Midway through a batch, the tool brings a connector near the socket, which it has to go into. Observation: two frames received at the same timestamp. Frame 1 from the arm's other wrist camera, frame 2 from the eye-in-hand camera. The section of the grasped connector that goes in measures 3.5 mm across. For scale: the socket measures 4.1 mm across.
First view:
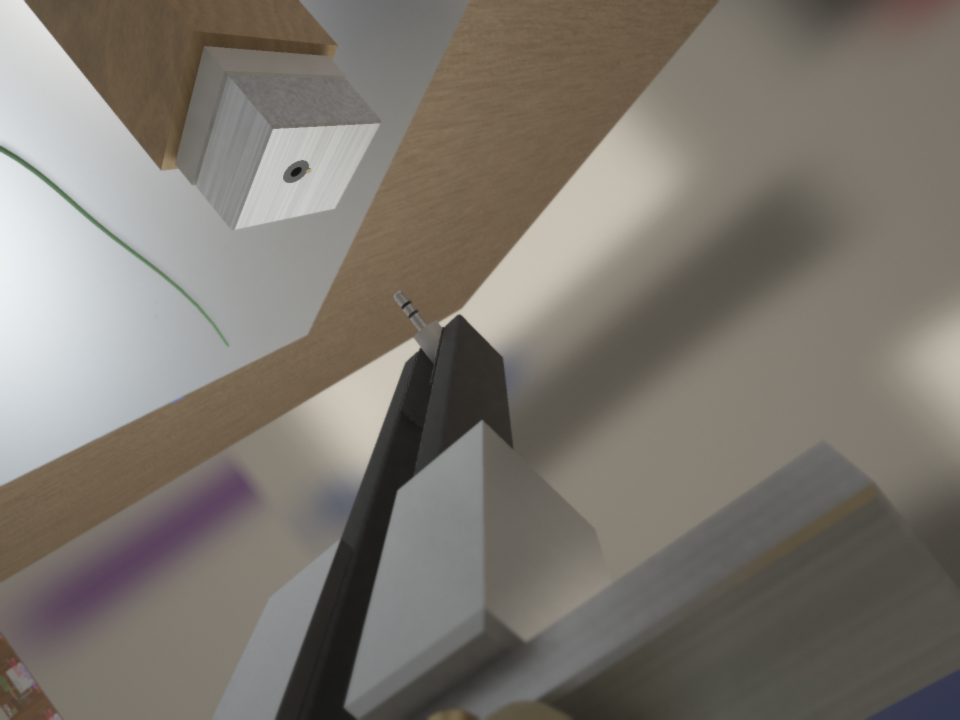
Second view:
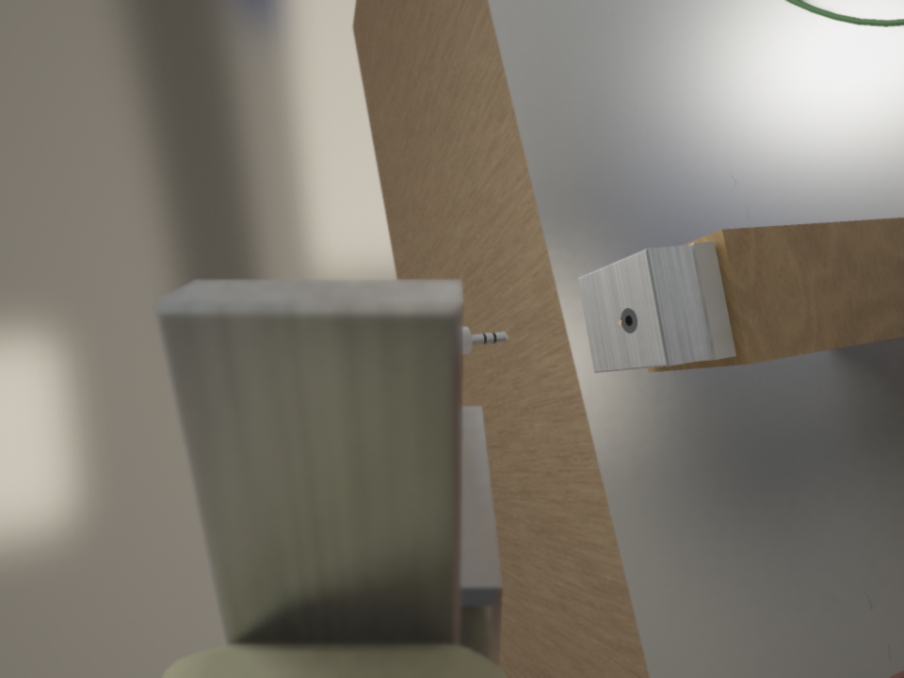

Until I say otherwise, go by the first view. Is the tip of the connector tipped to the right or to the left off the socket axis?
right
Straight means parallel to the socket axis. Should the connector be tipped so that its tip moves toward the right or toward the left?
Its tip should move toward the left.
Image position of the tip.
[397, 293]
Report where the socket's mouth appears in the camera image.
[296, 171]
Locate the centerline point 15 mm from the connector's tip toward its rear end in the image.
[427, 332]
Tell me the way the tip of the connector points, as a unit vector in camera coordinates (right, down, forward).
[-0.61, -0.79, 0.07]
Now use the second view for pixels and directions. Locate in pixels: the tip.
[505, 337]
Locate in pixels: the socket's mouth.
[629, 320]
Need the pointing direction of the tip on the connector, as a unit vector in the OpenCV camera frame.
[0.94, -0.08, 0.34]
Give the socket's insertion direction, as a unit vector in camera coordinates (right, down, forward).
[0.94, -0.12, 0.32]
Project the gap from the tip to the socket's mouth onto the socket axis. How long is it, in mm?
50.1 mm
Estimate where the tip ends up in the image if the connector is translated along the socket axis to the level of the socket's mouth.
[629, 320]
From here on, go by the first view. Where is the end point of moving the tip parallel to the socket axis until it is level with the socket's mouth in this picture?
[295, 171]
